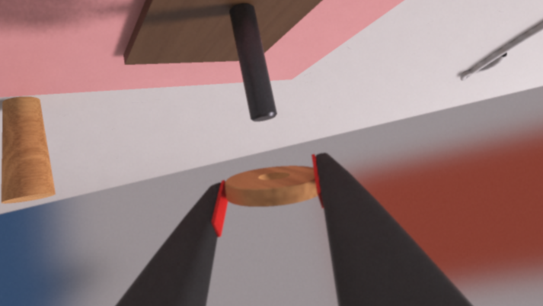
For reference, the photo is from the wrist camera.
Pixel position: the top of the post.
[264, 118]
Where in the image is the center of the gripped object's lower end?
[274, 175]
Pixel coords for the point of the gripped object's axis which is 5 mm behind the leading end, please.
[275, 192]
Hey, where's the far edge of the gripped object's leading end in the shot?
[273, 166]
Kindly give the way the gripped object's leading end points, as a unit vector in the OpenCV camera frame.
[-0.09, -1.00, -0.03]
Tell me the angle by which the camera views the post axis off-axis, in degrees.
79
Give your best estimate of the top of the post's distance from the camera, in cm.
14.5 cm
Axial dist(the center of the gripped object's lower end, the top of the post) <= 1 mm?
No
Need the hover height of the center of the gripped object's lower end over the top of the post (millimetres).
19
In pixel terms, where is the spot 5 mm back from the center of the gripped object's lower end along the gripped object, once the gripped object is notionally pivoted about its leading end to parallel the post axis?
[277, 192]
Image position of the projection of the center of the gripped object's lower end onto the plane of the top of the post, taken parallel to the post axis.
[261, 114]
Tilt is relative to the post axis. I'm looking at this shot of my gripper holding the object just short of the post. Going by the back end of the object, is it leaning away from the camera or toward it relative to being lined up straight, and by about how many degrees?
Away from the camera, 16°
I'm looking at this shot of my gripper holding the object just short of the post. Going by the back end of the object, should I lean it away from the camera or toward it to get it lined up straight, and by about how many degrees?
Toward the camera, 16°
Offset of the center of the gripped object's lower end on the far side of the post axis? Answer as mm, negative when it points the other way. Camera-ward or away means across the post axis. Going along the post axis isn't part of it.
-7
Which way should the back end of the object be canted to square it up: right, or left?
It should be canted right.
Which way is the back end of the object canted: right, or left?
It's canted left.
